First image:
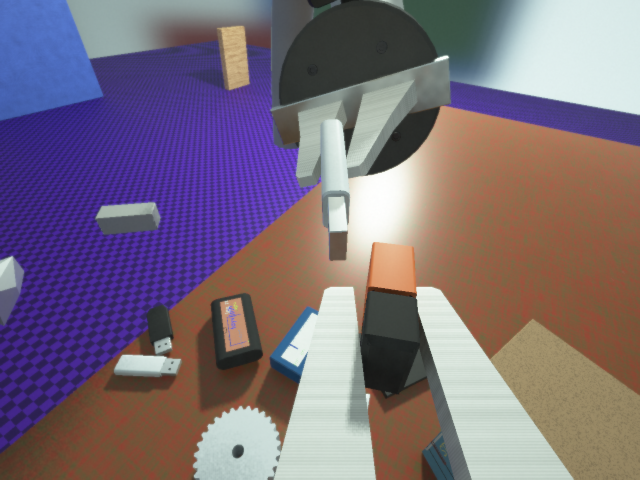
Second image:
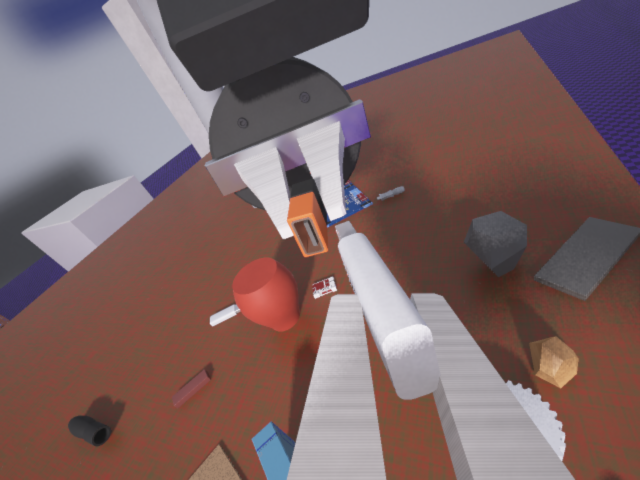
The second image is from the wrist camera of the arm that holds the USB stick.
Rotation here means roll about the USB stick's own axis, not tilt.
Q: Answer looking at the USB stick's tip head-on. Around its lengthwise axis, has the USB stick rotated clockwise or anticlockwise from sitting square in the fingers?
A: Clockwise

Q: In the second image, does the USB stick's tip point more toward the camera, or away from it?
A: Away
